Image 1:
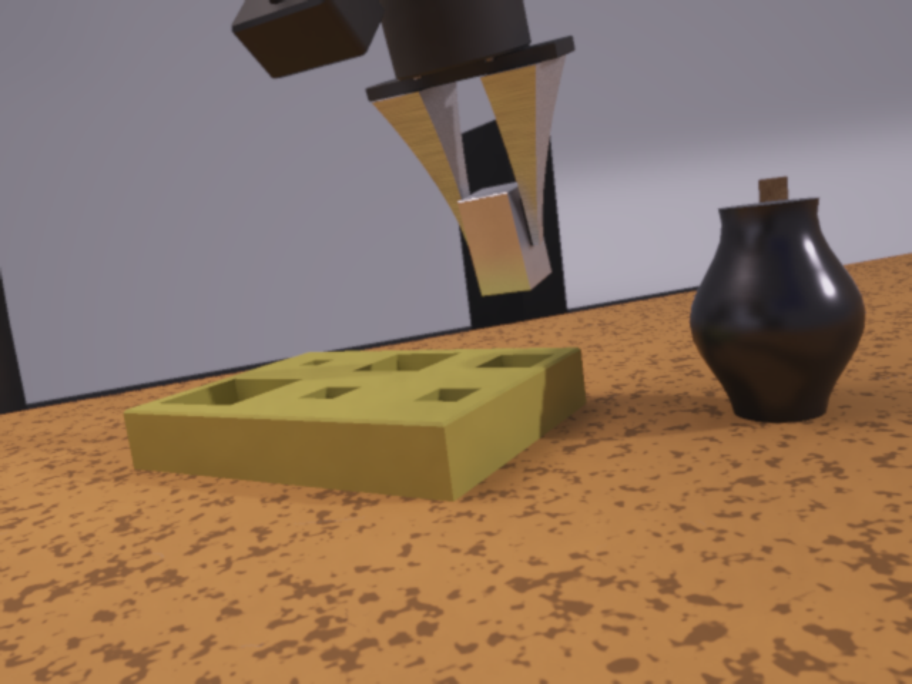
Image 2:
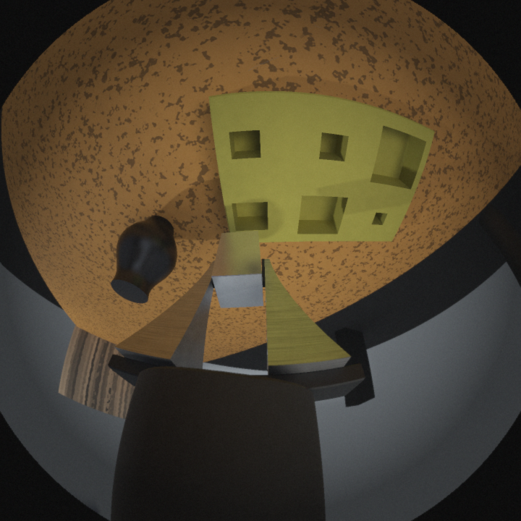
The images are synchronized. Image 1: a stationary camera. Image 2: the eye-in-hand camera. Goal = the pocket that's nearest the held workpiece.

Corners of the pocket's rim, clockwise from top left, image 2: [231, 203], [267, 201], [268, 229], [235, 231]
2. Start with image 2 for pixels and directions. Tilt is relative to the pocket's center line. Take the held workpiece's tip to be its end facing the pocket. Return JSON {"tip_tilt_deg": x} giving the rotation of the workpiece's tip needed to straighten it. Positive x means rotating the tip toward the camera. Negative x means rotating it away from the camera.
{"tip_tilt_deg": 12}
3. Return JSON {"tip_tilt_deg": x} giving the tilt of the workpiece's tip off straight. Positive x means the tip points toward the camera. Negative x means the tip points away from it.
{"tip_tilt_deg": -12}
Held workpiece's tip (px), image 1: [517, 283]
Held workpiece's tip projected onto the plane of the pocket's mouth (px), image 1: [525, 360]
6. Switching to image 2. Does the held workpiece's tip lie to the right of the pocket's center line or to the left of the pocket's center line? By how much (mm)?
5 mm left
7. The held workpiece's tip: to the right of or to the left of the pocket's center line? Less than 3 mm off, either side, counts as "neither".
Left
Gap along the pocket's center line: 35 mm
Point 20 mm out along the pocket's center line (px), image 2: [249, 232]
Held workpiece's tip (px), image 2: [241, 247]
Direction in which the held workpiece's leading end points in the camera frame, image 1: [0.26, 0.92, 0.30]
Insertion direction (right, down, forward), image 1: [0.12, 0.98, 0.16]
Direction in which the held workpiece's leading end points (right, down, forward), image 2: [-0.05, -0.60, 0.80]
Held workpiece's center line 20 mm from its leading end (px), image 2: [240, 265]
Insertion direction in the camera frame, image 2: [-0.01, -0.75, 0.66]
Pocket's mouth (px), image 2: [250, 217]
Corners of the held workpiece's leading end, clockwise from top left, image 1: [482, 295], [504, 278], [551, 272], [530, 290]
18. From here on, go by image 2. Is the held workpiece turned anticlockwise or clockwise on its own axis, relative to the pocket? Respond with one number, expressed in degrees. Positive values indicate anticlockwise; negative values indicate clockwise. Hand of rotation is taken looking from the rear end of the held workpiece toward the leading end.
0
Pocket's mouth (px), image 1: [515, 360]
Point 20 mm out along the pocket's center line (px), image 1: [510, 318]
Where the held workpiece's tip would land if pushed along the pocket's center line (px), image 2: [244, 217]
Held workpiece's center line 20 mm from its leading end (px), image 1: [506, 241]
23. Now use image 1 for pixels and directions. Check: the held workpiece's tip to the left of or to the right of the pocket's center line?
Right
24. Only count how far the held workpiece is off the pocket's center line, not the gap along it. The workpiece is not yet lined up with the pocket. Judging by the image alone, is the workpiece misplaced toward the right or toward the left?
Toward the right
